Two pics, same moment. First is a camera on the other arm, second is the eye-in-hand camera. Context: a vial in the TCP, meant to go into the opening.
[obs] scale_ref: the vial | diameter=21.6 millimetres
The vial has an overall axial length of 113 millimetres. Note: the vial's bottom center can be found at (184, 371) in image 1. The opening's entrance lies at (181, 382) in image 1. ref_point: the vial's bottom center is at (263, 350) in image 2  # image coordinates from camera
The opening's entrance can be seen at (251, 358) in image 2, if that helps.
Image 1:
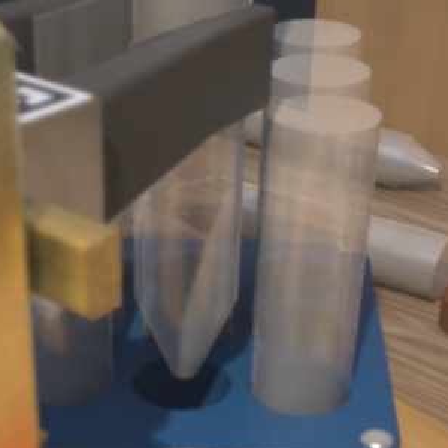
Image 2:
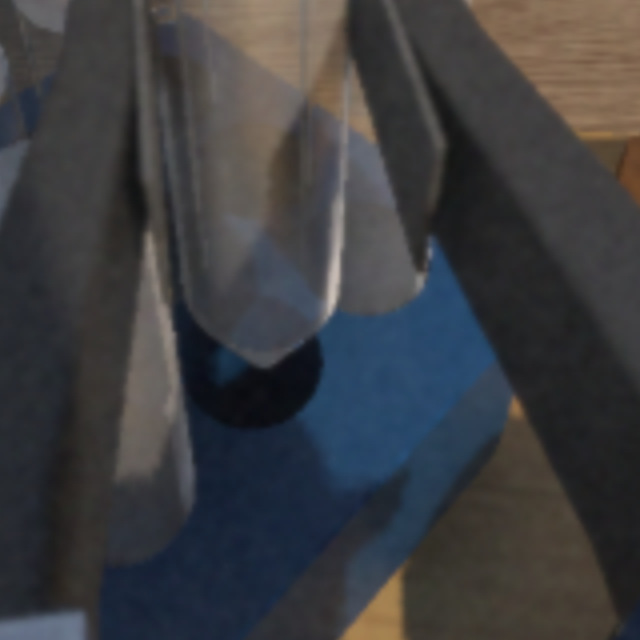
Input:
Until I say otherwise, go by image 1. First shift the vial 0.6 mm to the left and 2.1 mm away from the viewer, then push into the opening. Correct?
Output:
Yes. It's already straight, so go ahead.
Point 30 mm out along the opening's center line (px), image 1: (184, 262)
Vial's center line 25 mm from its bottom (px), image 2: (259, 256)
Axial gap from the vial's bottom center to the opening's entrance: 4.3 mm
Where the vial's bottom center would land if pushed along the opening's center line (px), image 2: (263, 364)
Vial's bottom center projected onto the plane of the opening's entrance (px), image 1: (184, 388)
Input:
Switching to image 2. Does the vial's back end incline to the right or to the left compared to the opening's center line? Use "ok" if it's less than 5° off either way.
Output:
ok
